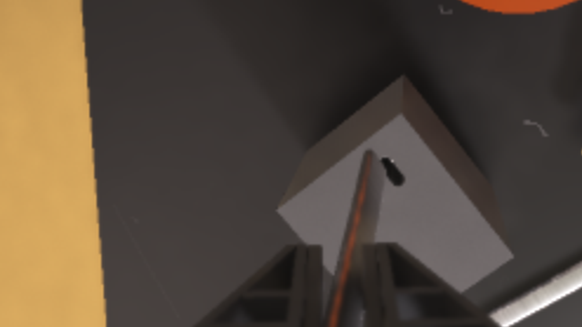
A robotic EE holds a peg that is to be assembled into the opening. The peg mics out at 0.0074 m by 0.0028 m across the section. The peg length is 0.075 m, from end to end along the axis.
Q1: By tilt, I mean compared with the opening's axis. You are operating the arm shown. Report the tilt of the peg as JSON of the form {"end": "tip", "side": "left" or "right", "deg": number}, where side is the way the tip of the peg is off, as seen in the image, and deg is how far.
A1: {"end": "tip", "side": "right", "deg": 2}
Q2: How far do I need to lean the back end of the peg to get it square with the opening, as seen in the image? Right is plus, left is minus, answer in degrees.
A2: 2°
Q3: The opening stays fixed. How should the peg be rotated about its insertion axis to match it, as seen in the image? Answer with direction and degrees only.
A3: counterclockwise 8 degrees
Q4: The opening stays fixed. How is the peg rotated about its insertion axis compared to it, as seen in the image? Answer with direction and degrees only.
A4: clockwise 8 degrees
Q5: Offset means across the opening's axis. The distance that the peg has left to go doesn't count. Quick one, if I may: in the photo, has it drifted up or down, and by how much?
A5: Up, 5.0 mm
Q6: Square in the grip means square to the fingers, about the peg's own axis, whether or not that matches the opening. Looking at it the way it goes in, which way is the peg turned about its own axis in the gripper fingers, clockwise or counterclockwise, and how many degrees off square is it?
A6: 31° counterclockwise
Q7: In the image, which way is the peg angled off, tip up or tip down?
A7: Tip up
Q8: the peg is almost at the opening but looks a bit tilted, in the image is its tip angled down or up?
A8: its tip is angled up.
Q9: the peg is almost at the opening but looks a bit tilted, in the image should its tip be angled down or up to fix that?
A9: its tip should be angled down.
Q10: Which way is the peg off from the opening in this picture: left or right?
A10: left
